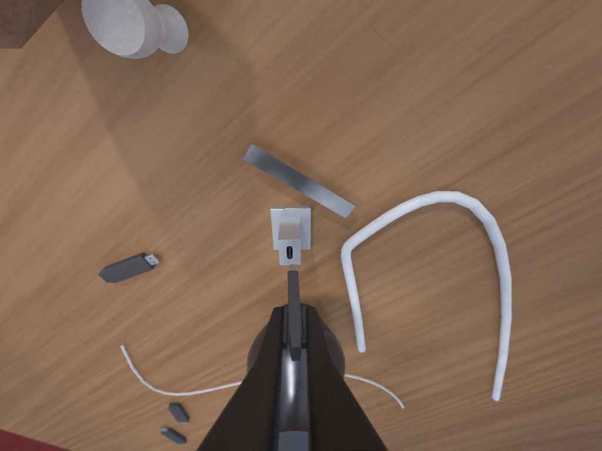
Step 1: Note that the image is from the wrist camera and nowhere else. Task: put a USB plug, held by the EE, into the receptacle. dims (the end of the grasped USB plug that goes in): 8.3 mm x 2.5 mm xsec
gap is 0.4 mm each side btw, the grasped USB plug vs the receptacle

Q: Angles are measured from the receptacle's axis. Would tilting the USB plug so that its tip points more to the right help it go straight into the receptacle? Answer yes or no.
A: yes
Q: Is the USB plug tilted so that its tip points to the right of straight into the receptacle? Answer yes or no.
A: no
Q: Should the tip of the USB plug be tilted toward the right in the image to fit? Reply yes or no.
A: yes
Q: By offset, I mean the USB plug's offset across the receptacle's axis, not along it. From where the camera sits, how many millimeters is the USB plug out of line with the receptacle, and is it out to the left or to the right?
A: 2 mm, to the right
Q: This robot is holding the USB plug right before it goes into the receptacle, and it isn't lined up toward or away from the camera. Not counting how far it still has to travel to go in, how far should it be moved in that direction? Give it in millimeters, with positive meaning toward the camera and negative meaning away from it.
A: +2 mm
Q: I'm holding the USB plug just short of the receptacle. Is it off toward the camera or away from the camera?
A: It's off away from the camera.
